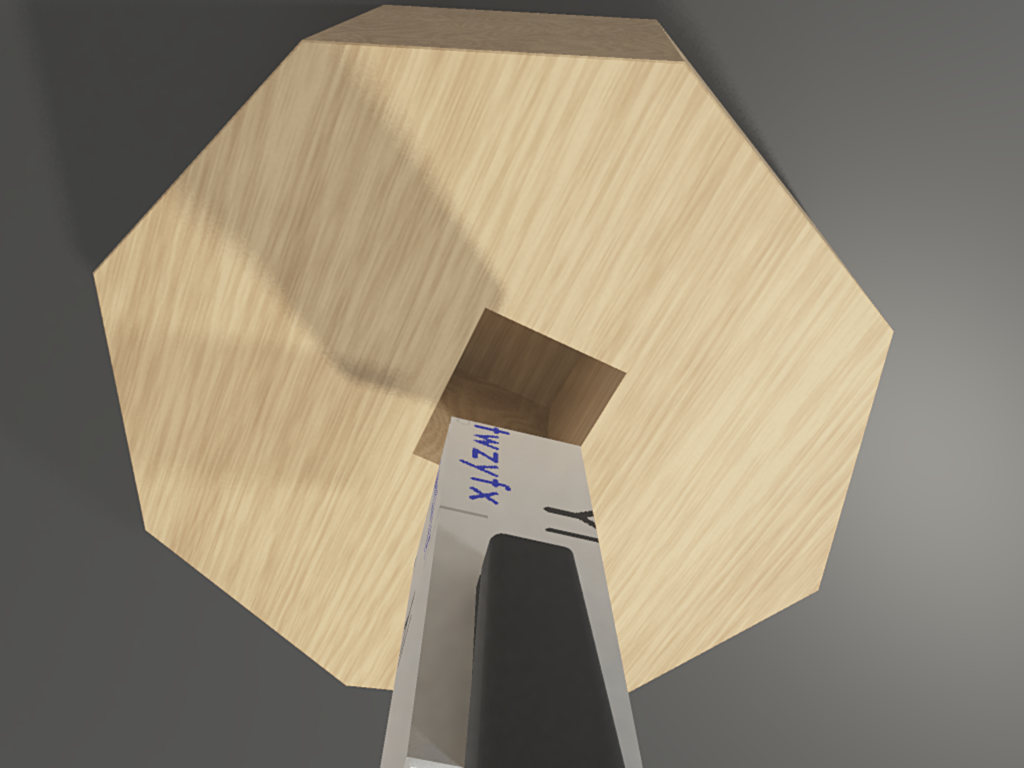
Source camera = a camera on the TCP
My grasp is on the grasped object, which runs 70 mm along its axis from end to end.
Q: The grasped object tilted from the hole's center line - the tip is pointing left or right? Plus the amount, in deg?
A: left, 4°
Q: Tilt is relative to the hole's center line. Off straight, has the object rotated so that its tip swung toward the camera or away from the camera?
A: Away from the camera
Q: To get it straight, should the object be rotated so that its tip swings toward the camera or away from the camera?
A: Toward the camera
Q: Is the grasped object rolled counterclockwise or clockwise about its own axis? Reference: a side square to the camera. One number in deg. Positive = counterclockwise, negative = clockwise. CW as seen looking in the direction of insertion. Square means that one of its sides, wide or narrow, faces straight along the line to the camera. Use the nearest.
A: -13
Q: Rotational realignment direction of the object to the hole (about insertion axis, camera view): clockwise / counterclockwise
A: clockwise
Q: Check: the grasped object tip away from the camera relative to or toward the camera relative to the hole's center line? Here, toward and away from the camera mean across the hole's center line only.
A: away
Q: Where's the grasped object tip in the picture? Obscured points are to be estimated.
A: [495, 504]
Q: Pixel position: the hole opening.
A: [515, 414]
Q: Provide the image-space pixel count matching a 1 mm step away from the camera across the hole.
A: 4.5
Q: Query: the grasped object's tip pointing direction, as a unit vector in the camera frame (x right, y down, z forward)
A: [0.00, -0.37, 0.93]
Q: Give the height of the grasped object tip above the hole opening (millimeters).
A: 25.5 mm
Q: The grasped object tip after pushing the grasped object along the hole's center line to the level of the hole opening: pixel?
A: [507, 423]
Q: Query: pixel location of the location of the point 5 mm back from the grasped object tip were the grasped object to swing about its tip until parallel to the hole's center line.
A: [492, 522]
